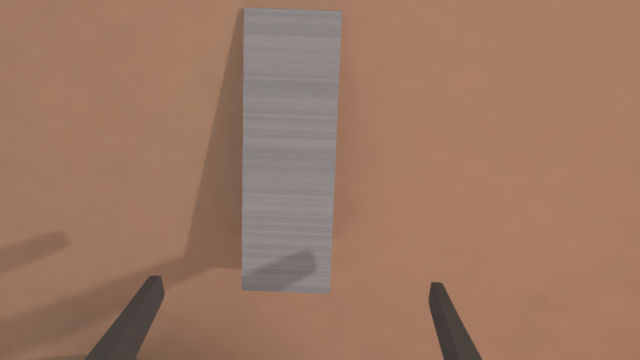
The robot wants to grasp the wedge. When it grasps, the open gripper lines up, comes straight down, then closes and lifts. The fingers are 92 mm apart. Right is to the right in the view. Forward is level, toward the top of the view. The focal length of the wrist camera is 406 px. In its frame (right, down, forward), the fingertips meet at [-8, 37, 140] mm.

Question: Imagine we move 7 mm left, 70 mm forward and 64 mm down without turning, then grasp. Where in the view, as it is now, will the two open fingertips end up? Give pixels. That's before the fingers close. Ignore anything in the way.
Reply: [172, 43] and [399, 46]

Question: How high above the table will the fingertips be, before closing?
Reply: 15 mm

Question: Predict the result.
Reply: The fingers miss it, and close on air.

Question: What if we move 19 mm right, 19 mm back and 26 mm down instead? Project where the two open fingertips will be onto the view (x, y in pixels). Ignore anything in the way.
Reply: [236, 277] and [455, 282]
